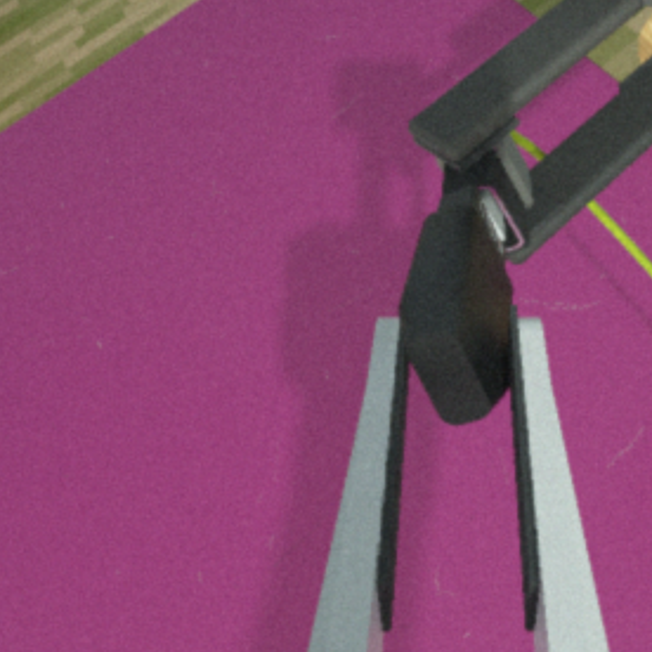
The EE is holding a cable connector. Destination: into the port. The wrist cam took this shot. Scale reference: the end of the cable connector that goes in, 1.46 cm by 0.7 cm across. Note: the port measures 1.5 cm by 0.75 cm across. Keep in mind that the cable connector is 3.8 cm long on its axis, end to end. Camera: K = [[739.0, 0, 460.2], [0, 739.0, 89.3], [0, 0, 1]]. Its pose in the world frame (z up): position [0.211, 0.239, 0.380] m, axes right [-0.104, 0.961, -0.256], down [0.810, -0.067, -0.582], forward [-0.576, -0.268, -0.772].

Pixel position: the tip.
[473, 226]

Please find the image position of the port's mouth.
[486, 222]

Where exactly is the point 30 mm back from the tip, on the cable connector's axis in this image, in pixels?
[455, 336]

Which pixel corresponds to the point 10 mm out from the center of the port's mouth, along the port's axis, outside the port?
[488, 262]

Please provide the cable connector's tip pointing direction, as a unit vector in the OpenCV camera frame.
[0.09, -0.31, 0.95]

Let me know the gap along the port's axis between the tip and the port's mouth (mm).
6.8 mm

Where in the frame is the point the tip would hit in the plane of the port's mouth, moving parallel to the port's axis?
[472, 200]

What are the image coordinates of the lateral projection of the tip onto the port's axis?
[488, 249]

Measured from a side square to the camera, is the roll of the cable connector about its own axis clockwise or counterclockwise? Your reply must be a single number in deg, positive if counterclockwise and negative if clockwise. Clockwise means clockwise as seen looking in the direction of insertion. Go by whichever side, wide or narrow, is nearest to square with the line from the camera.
31.6

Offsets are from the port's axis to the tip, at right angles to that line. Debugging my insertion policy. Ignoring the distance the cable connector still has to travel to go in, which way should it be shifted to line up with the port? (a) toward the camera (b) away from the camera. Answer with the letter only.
b

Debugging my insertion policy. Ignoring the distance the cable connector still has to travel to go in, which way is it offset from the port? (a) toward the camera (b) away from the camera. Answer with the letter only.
a

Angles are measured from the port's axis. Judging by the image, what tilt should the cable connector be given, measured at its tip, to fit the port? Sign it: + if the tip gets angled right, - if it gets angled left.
-4.9°

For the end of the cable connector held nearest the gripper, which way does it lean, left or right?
left

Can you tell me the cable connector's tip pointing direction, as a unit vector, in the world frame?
[-0.81, -0.14, -0.58]

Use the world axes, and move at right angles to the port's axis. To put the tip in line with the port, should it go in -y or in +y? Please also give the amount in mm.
+y, 1.5 mm

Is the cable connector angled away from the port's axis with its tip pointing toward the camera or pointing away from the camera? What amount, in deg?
away, 13.6°

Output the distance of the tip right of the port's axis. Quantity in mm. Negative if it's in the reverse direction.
-2.4

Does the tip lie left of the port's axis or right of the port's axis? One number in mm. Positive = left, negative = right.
2.4

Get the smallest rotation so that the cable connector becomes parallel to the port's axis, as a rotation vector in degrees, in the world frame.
[-4, 14, 1]

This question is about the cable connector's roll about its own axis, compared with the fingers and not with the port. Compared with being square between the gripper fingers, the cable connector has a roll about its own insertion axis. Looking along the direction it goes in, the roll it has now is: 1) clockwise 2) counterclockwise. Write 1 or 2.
2

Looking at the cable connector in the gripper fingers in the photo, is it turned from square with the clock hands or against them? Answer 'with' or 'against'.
against
